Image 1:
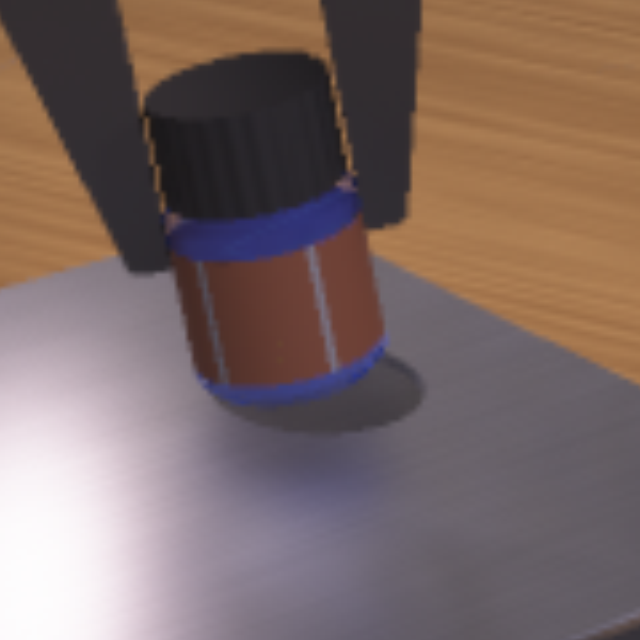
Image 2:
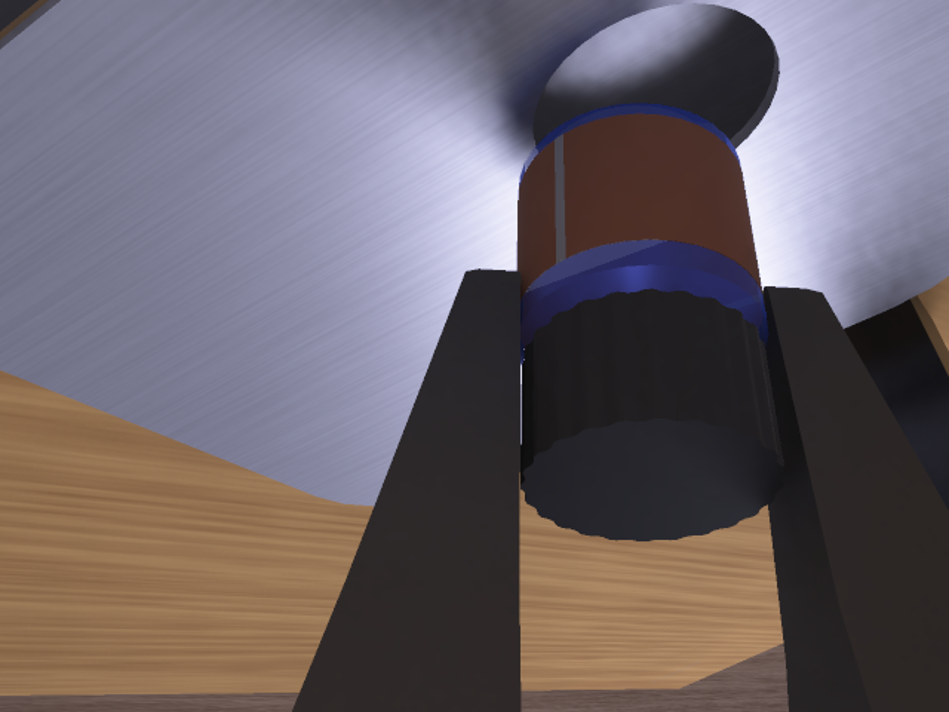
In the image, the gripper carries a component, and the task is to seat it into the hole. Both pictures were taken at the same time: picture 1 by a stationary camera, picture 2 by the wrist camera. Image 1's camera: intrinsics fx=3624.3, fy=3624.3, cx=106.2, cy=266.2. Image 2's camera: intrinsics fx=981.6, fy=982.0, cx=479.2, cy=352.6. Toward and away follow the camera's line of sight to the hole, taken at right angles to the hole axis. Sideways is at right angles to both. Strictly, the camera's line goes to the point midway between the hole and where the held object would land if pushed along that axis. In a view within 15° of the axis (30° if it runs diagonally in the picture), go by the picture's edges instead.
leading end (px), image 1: (294, 372)
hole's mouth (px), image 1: (316, 386)
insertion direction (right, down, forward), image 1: [-0.01, 0.92, 0.40]
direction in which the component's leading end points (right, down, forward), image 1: [0.20, 0.91, 0.36]
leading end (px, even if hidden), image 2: (627, 175)
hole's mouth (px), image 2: (655, 108)
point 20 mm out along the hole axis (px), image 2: (715, 265)
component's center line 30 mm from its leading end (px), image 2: (646, 429)
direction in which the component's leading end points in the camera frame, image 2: [0.03, -0.82, 0.58]
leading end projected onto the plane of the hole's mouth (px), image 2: (617, 146)
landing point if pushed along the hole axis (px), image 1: (293, 404)

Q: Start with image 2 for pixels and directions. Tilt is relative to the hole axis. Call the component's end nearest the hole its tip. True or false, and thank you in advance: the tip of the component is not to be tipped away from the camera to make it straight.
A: True

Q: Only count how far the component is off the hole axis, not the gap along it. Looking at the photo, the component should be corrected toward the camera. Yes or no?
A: Yes

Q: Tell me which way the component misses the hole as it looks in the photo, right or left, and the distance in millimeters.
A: Left, 4.8 millimeters

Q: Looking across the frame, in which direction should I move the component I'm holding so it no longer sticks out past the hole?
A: To the right.

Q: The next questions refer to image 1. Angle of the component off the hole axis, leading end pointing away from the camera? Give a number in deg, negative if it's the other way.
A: -1

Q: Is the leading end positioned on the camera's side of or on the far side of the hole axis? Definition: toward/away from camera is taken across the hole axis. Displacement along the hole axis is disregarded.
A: camera's side

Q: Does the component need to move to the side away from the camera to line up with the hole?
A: Yes
